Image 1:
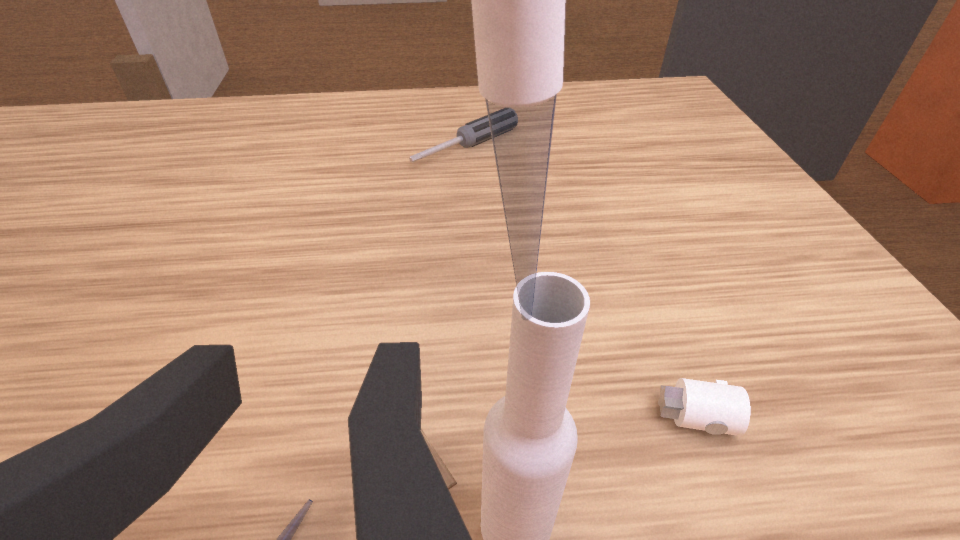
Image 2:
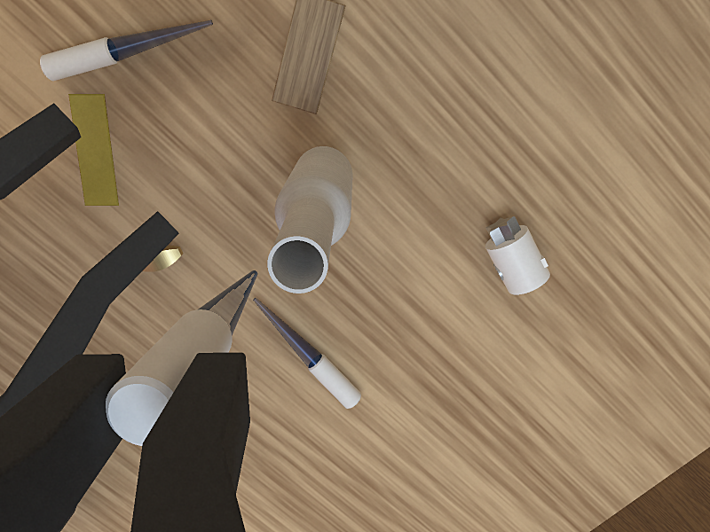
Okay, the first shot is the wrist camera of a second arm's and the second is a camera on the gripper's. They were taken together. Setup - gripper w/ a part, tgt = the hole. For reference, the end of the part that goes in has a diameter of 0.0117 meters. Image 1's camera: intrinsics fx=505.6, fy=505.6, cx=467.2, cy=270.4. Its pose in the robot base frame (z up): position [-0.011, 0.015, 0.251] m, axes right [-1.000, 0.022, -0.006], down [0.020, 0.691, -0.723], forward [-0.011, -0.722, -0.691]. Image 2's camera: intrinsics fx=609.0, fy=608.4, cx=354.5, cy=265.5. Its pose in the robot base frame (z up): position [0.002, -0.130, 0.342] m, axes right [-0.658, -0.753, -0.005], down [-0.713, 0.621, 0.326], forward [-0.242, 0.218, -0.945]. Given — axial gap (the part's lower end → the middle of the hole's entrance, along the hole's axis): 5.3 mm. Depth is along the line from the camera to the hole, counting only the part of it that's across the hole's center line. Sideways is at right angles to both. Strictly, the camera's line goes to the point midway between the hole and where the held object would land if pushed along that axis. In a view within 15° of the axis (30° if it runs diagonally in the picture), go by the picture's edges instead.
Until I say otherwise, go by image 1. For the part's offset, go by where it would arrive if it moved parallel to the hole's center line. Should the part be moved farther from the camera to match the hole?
Yes
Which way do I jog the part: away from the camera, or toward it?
away
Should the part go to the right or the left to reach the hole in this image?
The right
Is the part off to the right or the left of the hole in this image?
The left
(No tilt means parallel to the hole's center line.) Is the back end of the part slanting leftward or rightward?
It slants leftward.
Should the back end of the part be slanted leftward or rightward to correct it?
It should be slanted rightward.
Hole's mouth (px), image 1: (551, 298)
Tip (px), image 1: (526, 316)
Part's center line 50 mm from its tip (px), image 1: (521, 117)
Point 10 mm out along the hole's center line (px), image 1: (555, 269)
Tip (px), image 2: (254, 273)
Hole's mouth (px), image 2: (297, 265)
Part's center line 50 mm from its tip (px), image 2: (209, 329)
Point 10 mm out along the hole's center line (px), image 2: (294, 275)
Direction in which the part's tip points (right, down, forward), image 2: [0.05, -0.25, 0.97]
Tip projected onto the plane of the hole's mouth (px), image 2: (256, 268)
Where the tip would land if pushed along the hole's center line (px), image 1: (524, 331)
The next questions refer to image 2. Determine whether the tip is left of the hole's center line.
Yes
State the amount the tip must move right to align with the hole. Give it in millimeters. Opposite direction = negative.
11.9
